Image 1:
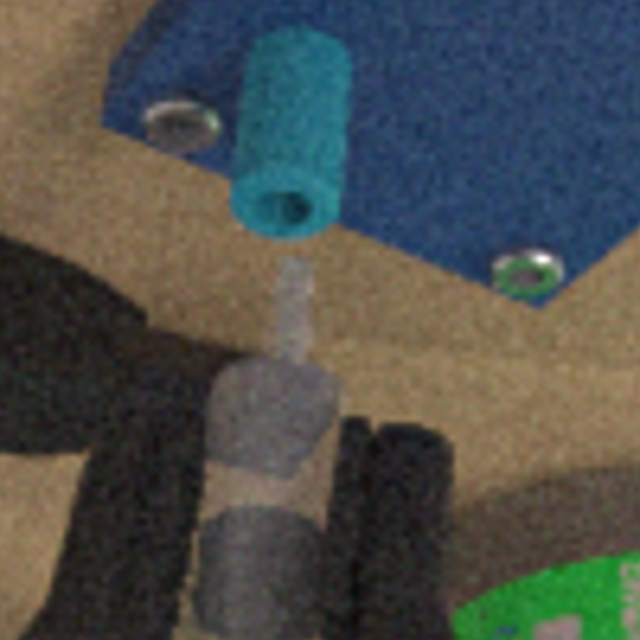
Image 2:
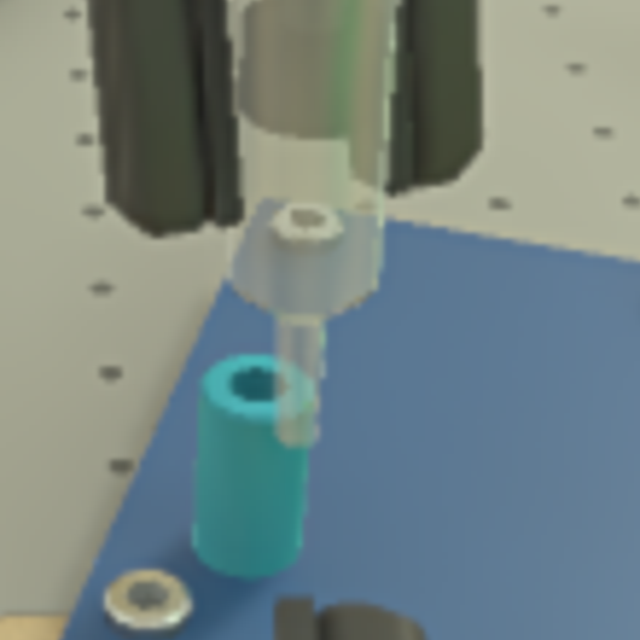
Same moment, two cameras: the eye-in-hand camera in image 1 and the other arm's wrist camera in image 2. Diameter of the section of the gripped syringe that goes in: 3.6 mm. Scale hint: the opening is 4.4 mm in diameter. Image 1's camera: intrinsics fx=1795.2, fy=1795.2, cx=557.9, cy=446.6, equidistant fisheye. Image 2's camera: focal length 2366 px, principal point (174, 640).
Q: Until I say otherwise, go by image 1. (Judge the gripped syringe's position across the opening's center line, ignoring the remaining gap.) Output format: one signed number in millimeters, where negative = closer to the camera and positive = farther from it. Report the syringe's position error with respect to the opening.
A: 6.7

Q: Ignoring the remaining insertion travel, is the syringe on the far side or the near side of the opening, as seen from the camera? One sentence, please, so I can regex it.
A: It is on the far side.

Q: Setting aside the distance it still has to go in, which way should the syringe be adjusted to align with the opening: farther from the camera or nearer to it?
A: Nearer

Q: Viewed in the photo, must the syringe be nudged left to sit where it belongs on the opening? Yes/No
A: Yes

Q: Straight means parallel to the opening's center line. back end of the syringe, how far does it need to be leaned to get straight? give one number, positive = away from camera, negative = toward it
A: +4°

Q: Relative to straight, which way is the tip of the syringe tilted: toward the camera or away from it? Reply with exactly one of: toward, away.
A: away
